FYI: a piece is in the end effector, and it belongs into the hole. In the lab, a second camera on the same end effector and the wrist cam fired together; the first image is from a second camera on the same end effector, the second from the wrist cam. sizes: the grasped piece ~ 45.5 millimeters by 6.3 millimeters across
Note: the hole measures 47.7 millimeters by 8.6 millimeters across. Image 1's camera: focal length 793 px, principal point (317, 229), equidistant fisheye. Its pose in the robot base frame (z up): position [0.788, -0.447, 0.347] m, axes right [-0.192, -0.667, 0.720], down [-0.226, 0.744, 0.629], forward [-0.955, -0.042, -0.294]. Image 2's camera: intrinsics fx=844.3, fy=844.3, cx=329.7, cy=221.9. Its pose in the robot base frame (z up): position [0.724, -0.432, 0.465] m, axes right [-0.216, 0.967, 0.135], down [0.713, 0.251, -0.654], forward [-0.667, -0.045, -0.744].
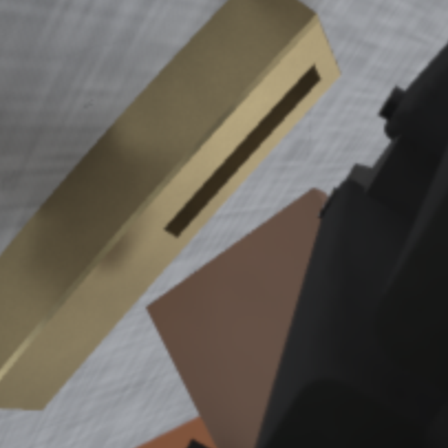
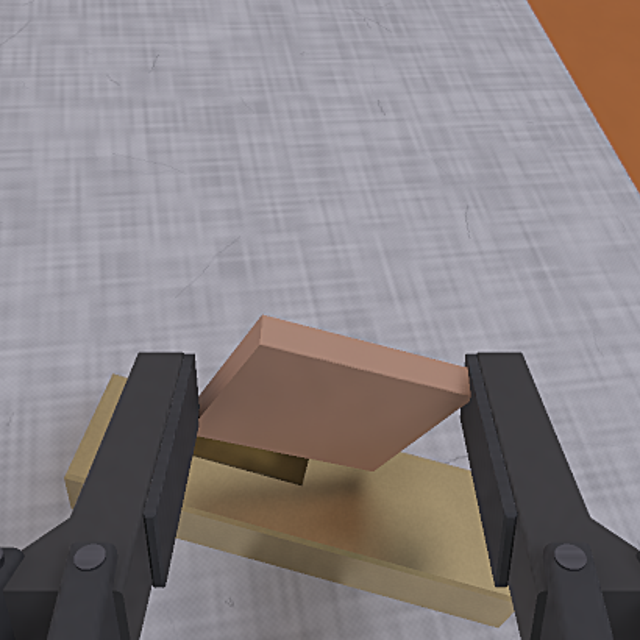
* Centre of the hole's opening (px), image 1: (244, 151)
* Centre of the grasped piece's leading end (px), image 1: (232, 250)
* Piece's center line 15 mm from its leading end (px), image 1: (265, 312)
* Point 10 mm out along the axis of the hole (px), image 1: (276, 179)
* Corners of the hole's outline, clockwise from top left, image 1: (314, 63), (321, 79), (177, 238), (162, 229)
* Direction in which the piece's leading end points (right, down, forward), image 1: [-0.48, -0.83, 0.29]
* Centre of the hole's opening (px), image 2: (210, 443)
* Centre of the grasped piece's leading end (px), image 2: (283, 440)
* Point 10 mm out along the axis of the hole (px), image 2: (212, 423)
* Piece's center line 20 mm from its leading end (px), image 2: (320, 405)
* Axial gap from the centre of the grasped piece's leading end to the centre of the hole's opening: 13.8 mm
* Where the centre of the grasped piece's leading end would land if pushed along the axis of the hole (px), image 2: (278, 467)
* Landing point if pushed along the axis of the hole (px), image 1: (188, 209)
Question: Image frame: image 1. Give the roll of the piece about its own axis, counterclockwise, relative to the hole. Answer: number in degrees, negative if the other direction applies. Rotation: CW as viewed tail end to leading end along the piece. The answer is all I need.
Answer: +13
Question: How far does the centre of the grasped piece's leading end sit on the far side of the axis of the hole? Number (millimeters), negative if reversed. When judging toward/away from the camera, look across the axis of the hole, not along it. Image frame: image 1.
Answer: -1.3
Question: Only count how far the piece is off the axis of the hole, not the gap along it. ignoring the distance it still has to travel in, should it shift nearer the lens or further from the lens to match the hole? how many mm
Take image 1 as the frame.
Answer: further from the lens, 1.3 mm
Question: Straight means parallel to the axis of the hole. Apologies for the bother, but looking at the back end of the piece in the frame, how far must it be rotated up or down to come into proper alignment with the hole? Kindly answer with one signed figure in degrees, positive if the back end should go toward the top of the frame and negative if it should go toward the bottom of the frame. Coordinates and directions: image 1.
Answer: +18°
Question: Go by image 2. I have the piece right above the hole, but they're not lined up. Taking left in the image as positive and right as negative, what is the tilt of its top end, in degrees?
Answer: -18°
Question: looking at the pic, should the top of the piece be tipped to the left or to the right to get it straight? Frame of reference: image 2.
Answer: left
